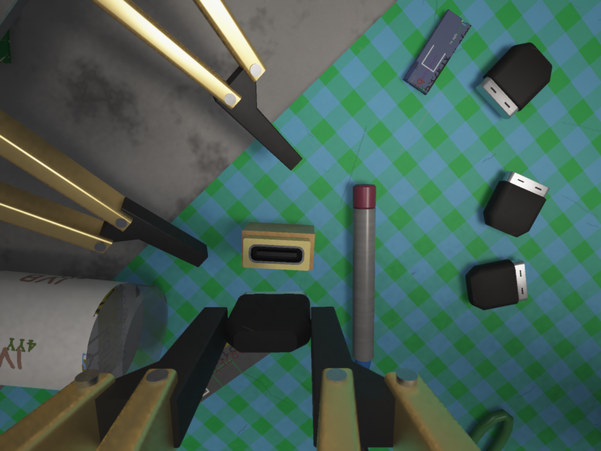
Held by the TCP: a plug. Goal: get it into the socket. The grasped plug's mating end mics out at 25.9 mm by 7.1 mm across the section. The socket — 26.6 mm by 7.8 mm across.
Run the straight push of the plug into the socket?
Not yet. Roll the plug 3° clockwise, as seen from its rear end. Shift the plug 4.8 mm to the left and 6.7 mm toward the viewer. Then push it straight in.
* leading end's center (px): [275, 299]
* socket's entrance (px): [276, 254]
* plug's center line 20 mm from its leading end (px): [269, 322]
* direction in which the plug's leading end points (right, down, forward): [0.00, -0.18, 0.98]
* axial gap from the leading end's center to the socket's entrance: 40.2 mm
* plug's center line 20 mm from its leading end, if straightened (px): [269, 322]
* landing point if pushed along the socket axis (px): [282, 268]
